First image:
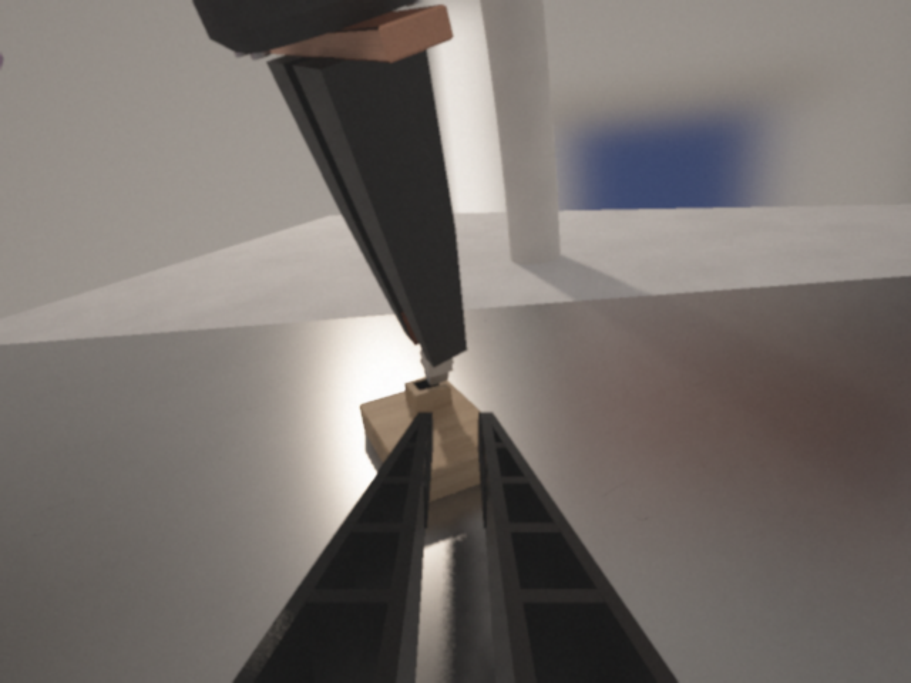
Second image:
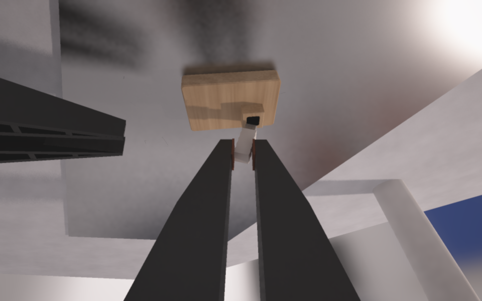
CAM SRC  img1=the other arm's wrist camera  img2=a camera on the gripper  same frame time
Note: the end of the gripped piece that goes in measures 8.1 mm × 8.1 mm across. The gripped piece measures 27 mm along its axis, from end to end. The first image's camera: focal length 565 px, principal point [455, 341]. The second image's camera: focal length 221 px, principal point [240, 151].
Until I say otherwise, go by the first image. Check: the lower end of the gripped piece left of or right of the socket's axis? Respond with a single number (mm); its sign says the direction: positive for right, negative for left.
4.3
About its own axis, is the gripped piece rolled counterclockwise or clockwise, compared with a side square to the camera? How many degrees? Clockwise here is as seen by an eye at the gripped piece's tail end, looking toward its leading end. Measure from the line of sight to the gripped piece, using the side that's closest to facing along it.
Unclear from this view: probably between 9 degrees counterclockwise and 42 degrees counterclockwise. A closer look or another angle would help.
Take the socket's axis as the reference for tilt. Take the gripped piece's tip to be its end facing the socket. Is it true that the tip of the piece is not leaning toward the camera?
Yes
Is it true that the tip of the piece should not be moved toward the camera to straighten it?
No
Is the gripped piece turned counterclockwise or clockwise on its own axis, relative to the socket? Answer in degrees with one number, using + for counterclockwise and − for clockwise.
0
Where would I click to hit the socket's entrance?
[426, 383]
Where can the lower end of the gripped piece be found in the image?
[436, 376]
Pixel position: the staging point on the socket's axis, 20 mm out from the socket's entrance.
[419, 338]
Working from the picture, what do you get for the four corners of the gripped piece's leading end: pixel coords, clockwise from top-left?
[423, 372], [441, 367], [448, 380], [430, 385]
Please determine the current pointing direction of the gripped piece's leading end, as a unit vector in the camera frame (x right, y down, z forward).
[-0.04, 0.74, 0.67]
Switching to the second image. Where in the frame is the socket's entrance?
[252, 121]
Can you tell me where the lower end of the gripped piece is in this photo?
[250, 128]
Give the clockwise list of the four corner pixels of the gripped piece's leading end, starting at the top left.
[245, 123], [256, 125], [255, 133], [245, 131]
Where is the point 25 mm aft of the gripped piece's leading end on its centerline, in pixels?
[242, 155]
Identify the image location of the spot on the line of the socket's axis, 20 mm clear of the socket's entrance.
[257, 143]
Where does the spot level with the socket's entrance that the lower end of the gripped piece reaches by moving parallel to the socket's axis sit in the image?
[250, 125]
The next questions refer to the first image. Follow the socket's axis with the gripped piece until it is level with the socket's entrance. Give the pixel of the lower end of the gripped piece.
[436, 382]
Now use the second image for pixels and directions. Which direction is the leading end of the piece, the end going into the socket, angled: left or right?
right
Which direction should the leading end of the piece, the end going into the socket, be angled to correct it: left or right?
left
